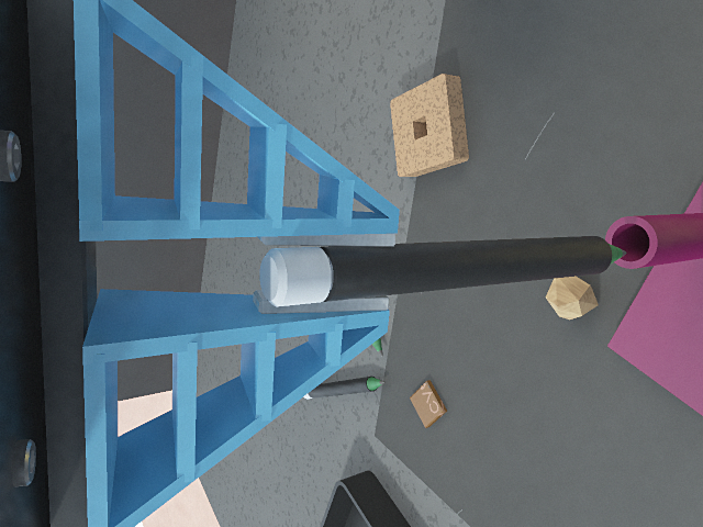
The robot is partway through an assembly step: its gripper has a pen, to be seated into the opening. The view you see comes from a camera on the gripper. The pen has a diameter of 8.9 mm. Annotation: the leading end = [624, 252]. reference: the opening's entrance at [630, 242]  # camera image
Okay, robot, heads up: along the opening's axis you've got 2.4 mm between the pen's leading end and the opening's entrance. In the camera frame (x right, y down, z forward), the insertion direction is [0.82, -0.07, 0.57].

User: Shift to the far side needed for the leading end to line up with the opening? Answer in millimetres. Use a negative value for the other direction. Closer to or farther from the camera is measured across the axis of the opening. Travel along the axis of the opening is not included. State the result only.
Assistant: 0
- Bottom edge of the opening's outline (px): [632, 261]
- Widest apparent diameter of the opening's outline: 38 px
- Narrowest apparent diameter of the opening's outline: 38 px
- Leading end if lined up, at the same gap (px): [625, 243]
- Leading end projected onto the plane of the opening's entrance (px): [629, 252]
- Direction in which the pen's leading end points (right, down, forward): [0.84, -0.05, 0.53]
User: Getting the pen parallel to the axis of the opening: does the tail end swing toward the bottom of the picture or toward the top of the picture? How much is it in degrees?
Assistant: 1.5° down
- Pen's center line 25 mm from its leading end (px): [559, 257]
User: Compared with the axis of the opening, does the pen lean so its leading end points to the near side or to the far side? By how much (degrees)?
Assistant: 2.4° to the near side
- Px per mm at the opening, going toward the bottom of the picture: 4.1
